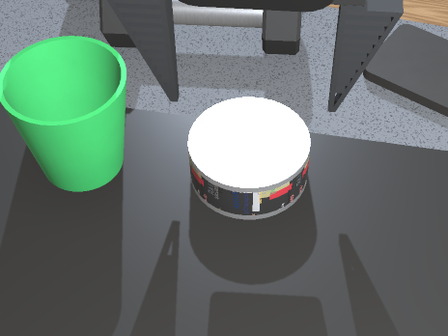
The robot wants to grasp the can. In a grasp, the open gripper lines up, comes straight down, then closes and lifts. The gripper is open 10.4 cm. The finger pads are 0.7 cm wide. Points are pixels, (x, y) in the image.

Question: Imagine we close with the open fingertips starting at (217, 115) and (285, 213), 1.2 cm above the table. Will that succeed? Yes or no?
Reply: Yes
